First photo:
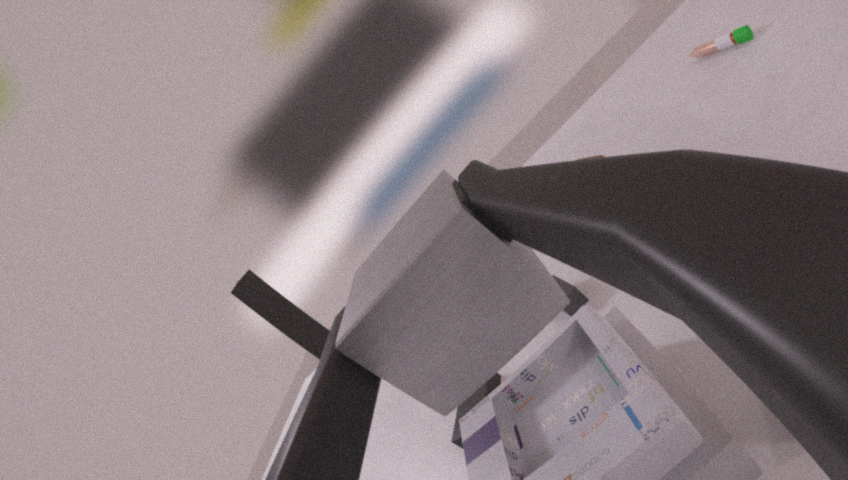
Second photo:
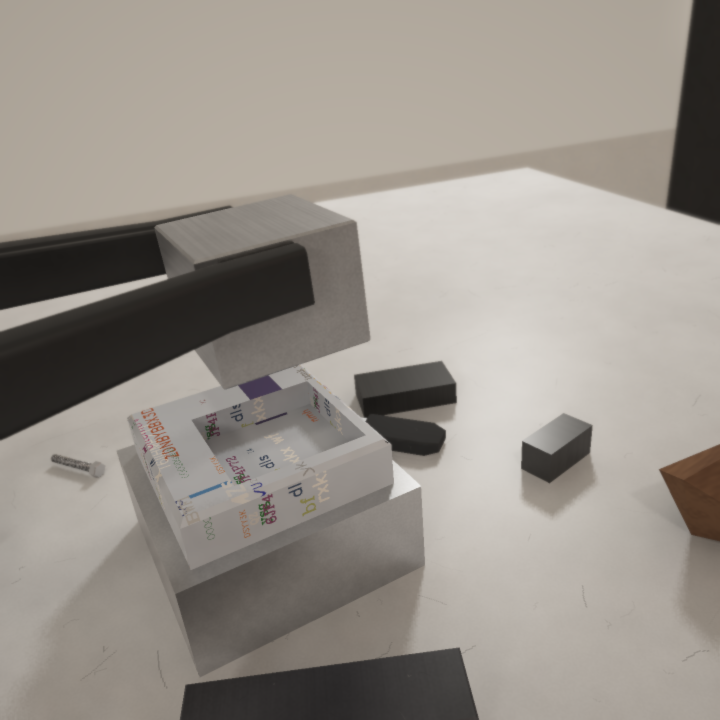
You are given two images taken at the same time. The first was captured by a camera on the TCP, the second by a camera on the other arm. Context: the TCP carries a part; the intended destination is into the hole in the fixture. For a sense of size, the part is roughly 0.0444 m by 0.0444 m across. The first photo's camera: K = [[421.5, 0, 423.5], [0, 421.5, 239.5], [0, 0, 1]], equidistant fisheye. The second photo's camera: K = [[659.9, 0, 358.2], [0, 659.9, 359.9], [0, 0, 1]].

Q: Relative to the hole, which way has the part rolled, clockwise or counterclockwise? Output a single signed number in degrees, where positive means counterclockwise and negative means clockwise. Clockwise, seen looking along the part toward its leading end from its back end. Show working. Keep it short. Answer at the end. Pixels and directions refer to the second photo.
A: Across its leading end, its midline runs from (203, 360) to (335, 318)
Matched to the hole, that would run from (204, 360) to (334, 318)
So it's rolled about 1° clockwise
Final answer: -1

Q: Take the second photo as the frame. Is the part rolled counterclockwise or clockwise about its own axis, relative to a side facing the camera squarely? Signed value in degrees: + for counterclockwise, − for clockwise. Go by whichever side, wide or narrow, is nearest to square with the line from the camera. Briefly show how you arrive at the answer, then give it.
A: Across its leading end, its midline runs from (203, 360) to (335, 318)
Square to the camera, that would run from (201, 351) to (341, 325)
So it's rolled about 16° counterclockwise
Final answer: 16

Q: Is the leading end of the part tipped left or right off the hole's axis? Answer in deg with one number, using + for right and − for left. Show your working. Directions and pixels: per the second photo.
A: Leading end at (272, 338)
30 mm back along its center line: (253, 243)
If it were straight, that would be at (256, 242)
The difference has a component of 3.2 px left
At about 3.57 px/mm, that's 3.2 / 3.57 = 0.9 mm
Its back end leans asin(0.9 / 30) = 2° that way, so its leading end points right
Final answer: 2

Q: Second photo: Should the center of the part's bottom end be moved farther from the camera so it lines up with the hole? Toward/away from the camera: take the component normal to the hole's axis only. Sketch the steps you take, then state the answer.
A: The second photo: leading end at (272, 338), hole at (275, 427)
The first photo: leading end at (491, 320), hole at (549, 397)
Let g be the gap along the axis, d the offset away from the second photo's camera, and s the offset to the right in the second photo
s ≈ 3.7 mm
In the second photo it looks 26.5 mm out along the axis: 0.85 g + 0.53 d - 0.01 s = 26.5
In the first photo it looks -8.2 mm across the axis (down is positive): 0.79 d - 0.61 s = -8.2
Solving: g = 35.9 mm, d = -7.5 mm
Final answer: Yes
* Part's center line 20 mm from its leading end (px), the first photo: (440, 281)
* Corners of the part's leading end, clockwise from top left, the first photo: (524, 242), (569, 303), (448, 414), (438, 330)
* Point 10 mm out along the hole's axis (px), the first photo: (530, 383)
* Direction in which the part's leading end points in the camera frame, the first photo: [0.76, 0.60, 0.24]
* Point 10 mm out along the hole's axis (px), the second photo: (270, 401)
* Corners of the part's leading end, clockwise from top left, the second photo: (185, 335), (308, 299), (367, 341), (225, 389)
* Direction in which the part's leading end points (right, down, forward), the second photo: [0.11, 0.88, 0.46]
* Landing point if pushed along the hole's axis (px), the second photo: (288, 437)
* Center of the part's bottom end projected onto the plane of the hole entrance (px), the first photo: (566, 379)
